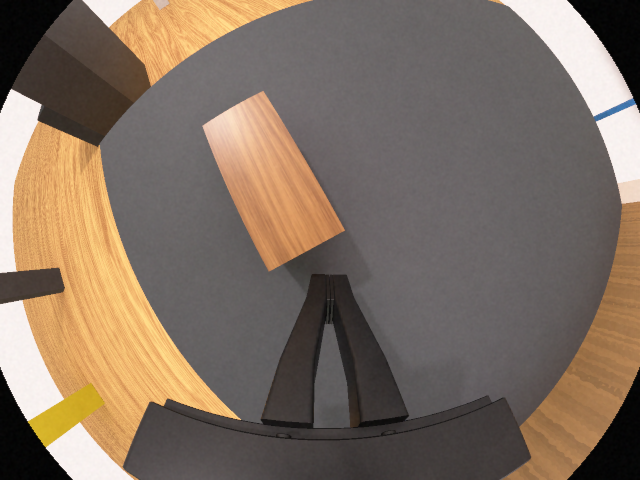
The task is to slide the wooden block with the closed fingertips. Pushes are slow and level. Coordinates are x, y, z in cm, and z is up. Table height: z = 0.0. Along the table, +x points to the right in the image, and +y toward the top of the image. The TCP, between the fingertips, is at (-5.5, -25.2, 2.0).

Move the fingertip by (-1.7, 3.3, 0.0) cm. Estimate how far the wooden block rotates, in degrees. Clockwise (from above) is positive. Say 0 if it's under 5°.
0

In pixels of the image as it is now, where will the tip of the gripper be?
(303, 237)

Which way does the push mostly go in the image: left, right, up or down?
up

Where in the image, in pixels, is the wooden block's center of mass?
(270, 179)

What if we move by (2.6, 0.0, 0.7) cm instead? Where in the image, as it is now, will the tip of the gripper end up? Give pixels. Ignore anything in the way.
(368, 288)

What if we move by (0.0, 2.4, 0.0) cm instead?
(328, 250)

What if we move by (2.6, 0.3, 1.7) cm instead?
(372, 287)

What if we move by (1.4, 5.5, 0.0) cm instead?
(348, 205)

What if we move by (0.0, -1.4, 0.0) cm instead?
(328, 305)

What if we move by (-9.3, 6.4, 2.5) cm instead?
(185, 189)
